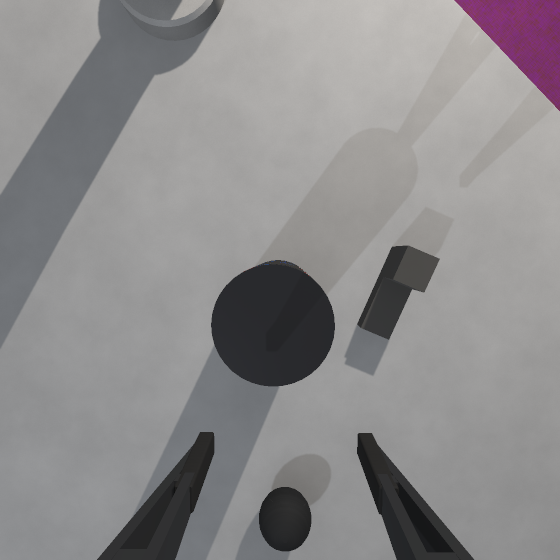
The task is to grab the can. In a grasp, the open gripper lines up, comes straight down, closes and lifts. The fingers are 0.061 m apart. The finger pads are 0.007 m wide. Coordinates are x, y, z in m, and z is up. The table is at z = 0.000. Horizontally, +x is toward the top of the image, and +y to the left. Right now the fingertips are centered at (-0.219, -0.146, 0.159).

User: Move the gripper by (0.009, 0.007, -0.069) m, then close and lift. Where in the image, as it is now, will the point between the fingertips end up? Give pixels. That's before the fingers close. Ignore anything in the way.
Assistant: (273, 366)

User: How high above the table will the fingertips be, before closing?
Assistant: 0.090 m

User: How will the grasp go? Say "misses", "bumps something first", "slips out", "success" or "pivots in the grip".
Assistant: slips out

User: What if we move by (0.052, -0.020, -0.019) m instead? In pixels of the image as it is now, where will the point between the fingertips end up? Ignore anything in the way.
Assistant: (328, 315)

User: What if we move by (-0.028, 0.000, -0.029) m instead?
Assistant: (285, 463)

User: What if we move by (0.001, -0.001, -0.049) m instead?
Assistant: (286, 391)

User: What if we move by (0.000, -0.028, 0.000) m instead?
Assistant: (352, 443)
